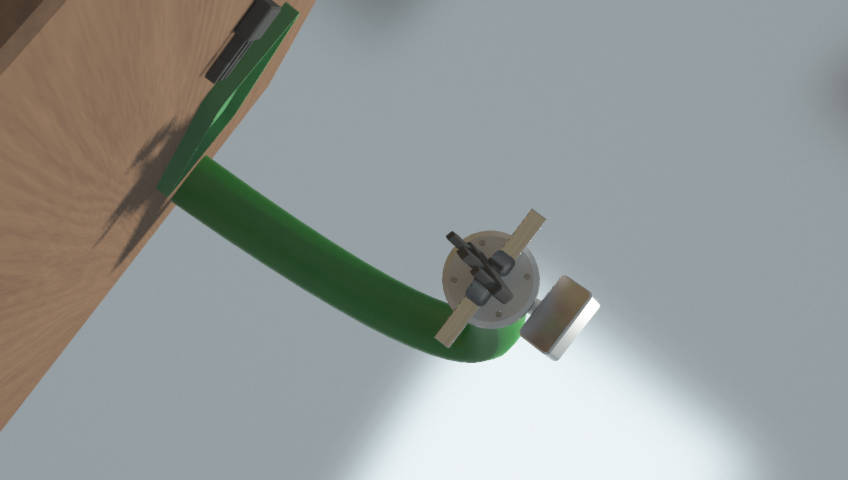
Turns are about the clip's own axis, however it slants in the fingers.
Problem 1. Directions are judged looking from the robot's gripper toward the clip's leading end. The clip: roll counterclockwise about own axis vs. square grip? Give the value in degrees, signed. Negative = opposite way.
16
